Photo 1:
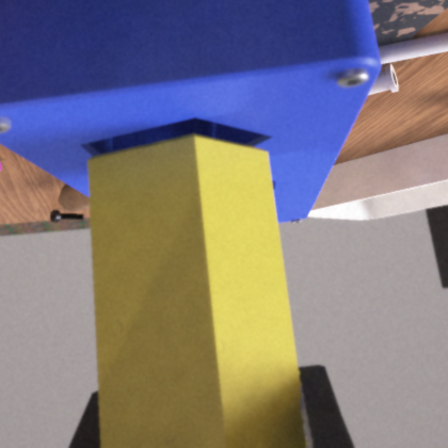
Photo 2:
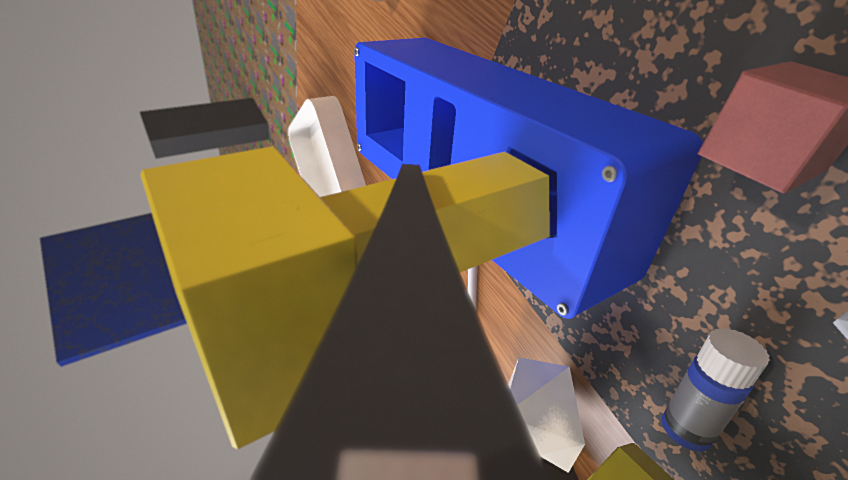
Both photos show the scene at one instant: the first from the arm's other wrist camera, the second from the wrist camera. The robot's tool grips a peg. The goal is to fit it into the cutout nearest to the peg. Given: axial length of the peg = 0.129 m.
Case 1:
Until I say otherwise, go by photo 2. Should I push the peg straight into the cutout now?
Yes. It's lined up and straight, so slide it straight in.
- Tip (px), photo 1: [176, 160]
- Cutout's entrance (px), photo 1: [175, 149]
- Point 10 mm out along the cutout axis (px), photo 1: [179, 192]
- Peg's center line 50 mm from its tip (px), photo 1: [197, 397]
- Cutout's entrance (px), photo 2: [522, 198]
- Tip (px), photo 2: [518, 199]
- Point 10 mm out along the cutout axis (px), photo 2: [505, 203]
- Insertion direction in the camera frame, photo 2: [0.83, -0.29, 0.47]
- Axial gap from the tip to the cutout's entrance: 2.6 mm
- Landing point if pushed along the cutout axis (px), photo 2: [523, 198]
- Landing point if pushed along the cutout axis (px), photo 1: [175, 149]
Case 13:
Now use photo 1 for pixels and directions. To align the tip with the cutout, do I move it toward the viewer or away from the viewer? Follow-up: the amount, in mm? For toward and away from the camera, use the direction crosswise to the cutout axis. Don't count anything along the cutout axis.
Away, 0.3 mm
